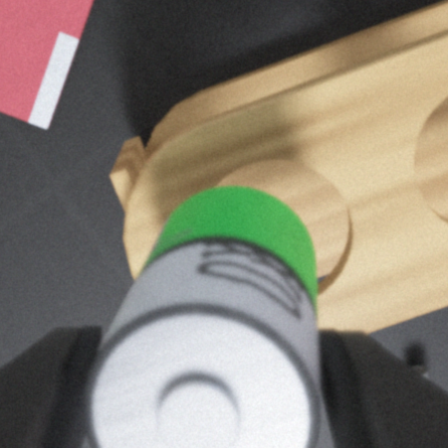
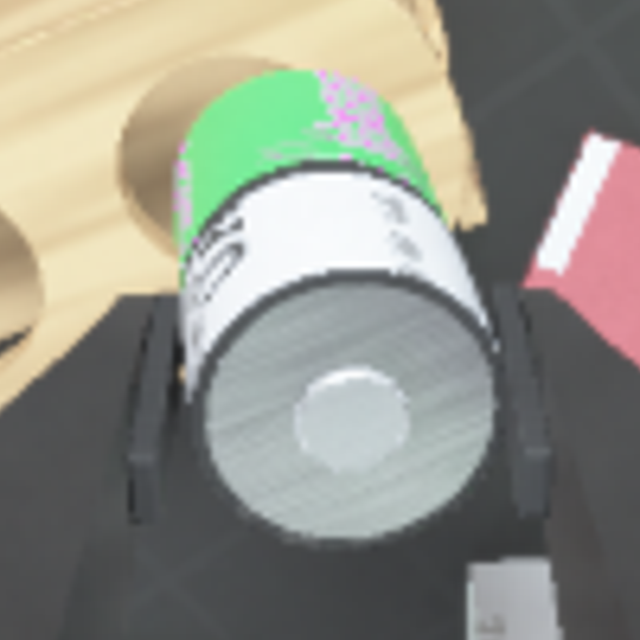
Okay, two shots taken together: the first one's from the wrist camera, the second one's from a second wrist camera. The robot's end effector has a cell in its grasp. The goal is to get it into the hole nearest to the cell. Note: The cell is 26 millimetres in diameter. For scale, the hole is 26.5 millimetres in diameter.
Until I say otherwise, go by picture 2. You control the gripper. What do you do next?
Tilt the cell's tail end 6 degrees left, pivoting on its leading end. Shift the cell 7 mm left and 2 mm away from the camera. Then push it straight in.
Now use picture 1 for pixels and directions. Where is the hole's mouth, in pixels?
(274, 236)
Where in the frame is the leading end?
(234, 263)
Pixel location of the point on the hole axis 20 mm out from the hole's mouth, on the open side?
(283, 277)
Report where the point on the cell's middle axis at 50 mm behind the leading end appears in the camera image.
(199, 416)
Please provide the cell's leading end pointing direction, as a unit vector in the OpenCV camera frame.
[0.09, -0.24, 0.97]
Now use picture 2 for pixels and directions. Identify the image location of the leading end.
(297, 185)
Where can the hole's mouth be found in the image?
(236, 169)
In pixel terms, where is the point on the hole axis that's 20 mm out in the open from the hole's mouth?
(228, 242)
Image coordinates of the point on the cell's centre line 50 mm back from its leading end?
(351, 416)
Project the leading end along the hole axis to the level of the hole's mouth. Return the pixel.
(298, 153)
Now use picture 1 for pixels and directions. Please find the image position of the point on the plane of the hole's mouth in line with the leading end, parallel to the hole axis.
(233, 245)
